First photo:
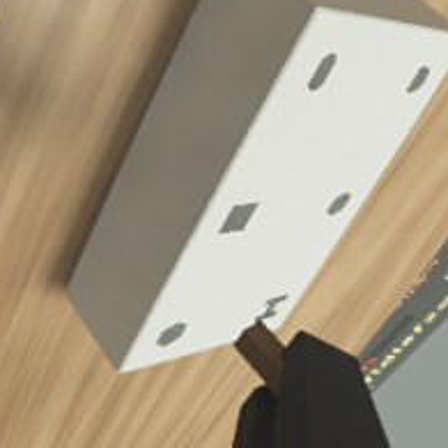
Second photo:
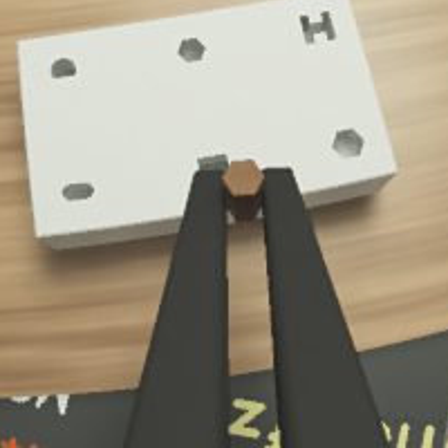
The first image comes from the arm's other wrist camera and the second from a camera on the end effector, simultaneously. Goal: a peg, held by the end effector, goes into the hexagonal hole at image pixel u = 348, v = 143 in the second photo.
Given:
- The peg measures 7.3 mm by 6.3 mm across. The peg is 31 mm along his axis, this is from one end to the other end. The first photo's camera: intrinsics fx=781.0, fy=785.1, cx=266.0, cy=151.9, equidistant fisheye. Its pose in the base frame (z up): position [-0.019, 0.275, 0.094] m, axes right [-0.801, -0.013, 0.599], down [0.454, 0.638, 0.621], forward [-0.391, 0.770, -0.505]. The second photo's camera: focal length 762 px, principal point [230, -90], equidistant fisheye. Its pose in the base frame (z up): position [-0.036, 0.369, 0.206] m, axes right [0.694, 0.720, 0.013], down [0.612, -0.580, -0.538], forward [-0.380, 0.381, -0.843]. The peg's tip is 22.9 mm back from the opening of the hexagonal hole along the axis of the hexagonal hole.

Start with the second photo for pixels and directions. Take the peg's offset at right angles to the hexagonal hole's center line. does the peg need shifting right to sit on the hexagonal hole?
yes
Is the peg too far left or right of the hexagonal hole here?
left
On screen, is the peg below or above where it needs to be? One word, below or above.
below
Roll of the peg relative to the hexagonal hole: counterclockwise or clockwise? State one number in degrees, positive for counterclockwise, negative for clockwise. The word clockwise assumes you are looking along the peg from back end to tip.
-8.9
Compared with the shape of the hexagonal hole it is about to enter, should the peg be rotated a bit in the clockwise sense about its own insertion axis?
No
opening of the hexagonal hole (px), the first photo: [171, 334]
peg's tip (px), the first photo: [249, 334]
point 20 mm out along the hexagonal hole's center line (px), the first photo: [225, 405]
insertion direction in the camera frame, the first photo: [-0.60, -0.62, 0.50]
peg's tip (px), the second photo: [244, 207]
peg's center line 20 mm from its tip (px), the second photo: [243, 189]
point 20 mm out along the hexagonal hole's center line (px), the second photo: [362, 120]
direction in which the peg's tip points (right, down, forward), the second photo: [0.02, 0.53, 0.85]
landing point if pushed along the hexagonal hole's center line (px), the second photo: [241, 224]
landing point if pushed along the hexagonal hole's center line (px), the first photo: [174, 241]
